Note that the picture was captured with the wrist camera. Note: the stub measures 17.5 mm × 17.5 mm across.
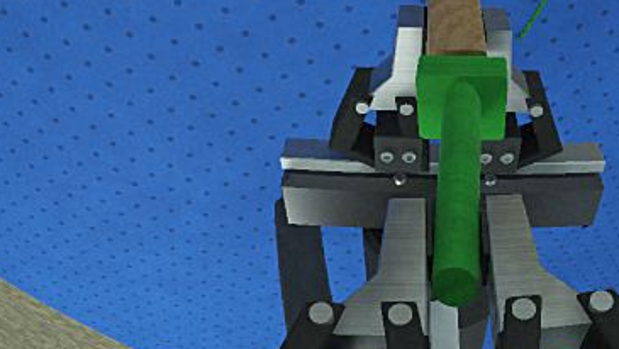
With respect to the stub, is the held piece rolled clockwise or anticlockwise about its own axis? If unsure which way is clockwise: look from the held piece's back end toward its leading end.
Anticlockwise

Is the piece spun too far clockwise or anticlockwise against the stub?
anticlockwise

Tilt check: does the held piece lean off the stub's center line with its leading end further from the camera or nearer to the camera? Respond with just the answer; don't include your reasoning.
Further

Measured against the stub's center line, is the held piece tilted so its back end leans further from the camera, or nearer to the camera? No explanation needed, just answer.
Nearer

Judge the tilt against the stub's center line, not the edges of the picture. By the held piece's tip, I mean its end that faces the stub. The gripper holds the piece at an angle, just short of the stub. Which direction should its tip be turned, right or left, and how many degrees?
Left, 4.3 degrees

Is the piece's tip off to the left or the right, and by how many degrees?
The right, 4.3°

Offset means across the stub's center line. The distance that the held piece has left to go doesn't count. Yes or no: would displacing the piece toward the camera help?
No

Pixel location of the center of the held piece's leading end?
(462, 88)

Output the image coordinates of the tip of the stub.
(456, 72)

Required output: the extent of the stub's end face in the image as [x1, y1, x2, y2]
[426, 49, 488, 93]

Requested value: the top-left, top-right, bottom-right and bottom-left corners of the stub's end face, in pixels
(428, 49), (488, 50), (482, 93), (426, 92)

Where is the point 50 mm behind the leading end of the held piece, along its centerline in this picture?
(456, 235)

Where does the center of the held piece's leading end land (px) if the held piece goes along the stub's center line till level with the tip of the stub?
(460, 68)
